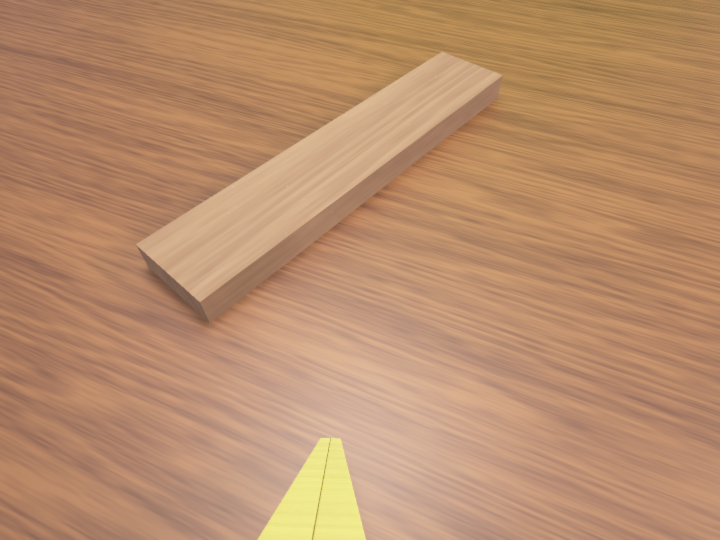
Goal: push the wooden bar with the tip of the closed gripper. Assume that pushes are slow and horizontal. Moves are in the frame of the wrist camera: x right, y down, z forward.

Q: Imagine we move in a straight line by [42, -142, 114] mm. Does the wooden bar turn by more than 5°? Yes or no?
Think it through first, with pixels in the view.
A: The push goes from [330, 451] to [423, 101].
In the view, it goes mostly up.
The center of mass is at [352, 156].
The push's line passes right of the center of mass.
Pushing up, right of the center of mass, turns it counterclockwise.
Answer: Yes
